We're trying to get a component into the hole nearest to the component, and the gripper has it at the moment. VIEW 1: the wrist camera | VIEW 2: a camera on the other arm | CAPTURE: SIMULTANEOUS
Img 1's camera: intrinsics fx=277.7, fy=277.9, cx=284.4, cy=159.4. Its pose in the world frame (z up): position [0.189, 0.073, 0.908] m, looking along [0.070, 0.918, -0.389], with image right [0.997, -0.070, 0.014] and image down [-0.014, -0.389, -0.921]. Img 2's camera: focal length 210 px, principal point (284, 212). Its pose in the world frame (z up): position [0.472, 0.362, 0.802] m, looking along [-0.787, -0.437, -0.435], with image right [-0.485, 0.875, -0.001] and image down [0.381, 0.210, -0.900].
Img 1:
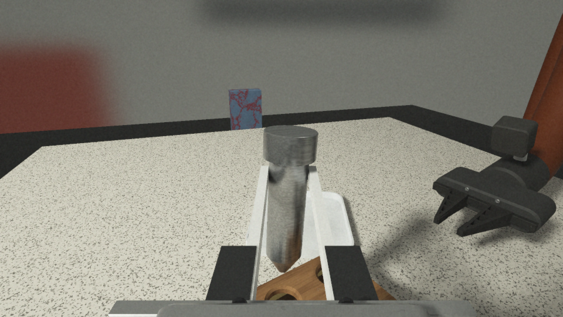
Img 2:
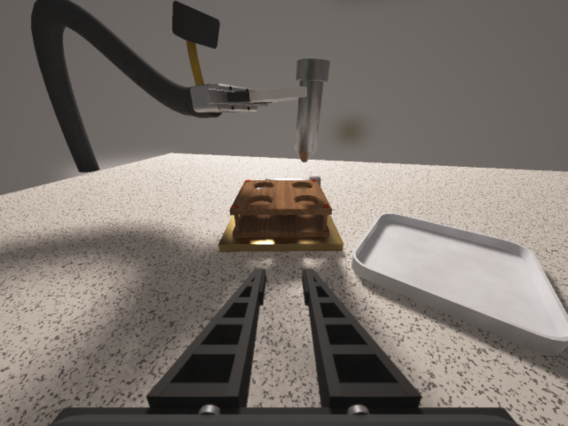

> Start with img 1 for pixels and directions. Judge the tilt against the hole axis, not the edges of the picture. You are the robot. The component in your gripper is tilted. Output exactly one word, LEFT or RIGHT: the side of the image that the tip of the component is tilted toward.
LEFT
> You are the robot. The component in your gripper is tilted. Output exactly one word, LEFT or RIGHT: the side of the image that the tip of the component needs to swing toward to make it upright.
RIGHT
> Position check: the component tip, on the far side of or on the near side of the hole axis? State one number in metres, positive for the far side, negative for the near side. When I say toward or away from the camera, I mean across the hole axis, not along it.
+0.0007
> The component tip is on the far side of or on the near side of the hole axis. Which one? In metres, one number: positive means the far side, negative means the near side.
+0.0007
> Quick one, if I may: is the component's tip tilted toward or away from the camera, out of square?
Toward
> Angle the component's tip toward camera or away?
away
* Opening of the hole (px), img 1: (283, 300)
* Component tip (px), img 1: (282, 269)
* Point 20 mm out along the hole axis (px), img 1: (283, 283)
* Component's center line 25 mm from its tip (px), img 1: (284, 242)
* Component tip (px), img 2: (304, 161)
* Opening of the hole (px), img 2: (302, 185)
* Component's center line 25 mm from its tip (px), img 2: (305, 143)
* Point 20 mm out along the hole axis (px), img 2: (303, 171)
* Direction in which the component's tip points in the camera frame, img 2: [-0.04, 0.86, 0.50]
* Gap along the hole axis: 0.0340 m
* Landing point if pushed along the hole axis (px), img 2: (303, 185)
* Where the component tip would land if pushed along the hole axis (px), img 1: (282, 300)
